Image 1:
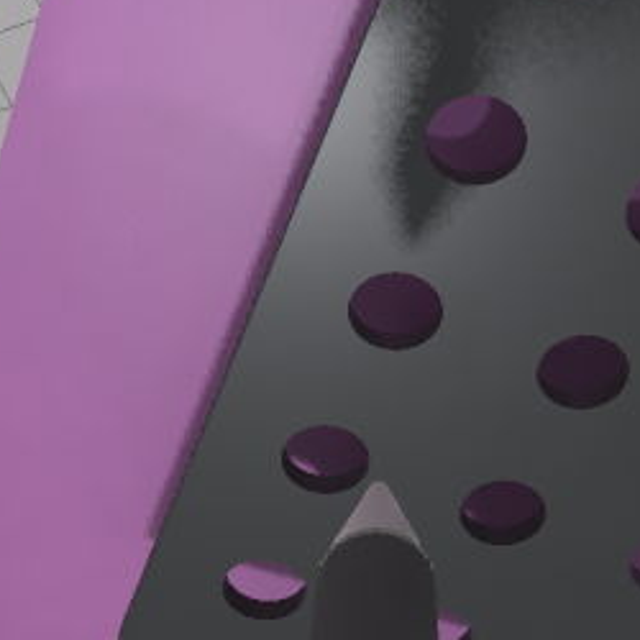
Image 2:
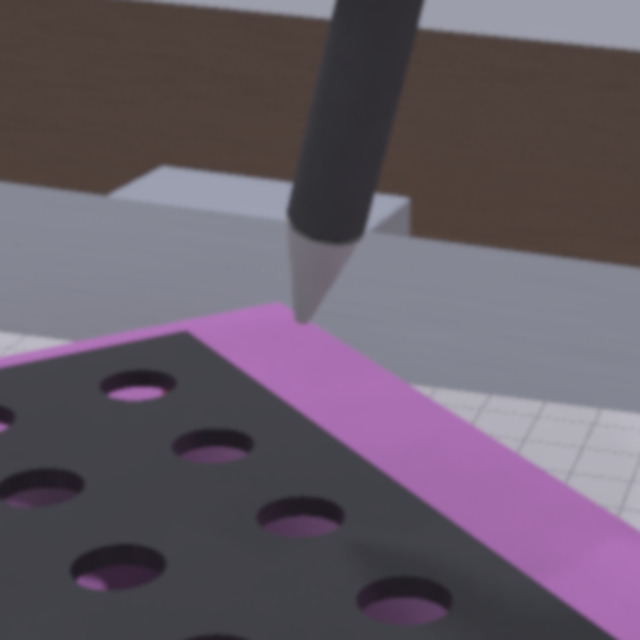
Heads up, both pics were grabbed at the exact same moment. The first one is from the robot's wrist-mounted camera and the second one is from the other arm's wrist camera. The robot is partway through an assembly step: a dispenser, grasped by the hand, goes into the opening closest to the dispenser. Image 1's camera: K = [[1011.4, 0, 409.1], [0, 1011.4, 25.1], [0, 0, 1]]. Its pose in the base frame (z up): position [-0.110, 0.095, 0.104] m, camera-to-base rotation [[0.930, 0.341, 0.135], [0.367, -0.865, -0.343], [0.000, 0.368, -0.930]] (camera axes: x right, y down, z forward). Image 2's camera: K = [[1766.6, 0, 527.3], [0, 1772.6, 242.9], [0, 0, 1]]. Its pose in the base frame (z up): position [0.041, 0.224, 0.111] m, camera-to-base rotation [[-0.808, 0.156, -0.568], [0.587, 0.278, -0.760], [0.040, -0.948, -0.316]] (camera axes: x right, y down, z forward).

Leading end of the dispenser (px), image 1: (378, 490)
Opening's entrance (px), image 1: (395, 311)
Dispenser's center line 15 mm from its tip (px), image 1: (376, 573)
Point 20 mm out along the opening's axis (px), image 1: (393, 412)
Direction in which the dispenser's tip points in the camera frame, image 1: [-0.01, -0.10, 1.00]
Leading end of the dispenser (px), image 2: (301, 320)
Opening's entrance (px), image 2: (300, 516)
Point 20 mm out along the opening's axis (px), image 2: (300, 395)
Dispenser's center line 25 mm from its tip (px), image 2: (337, 173)
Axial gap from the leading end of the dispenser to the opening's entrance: 31 mm
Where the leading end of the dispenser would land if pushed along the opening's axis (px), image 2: (301, 510)
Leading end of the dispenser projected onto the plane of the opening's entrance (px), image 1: (384, 317)
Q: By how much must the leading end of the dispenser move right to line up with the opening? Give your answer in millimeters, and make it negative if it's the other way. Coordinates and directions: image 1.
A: +1
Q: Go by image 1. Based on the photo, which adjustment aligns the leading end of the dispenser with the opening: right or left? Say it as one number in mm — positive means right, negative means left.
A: +1
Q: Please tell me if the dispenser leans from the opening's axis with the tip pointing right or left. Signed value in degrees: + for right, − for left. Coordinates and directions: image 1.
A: 0
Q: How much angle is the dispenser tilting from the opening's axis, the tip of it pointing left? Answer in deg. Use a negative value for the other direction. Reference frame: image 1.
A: 0
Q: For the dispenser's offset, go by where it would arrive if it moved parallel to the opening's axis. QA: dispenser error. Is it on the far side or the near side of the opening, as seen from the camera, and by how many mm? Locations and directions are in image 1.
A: Far side, 1 mm
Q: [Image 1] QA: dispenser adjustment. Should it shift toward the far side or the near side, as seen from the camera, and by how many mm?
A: Near side, 1 mm
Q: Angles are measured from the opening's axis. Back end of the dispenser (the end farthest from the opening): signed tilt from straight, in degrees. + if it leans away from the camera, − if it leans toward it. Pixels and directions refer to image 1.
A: -16°
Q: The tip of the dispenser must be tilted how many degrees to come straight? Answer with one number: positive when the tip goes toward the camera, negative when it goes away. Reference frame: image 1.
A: +16°
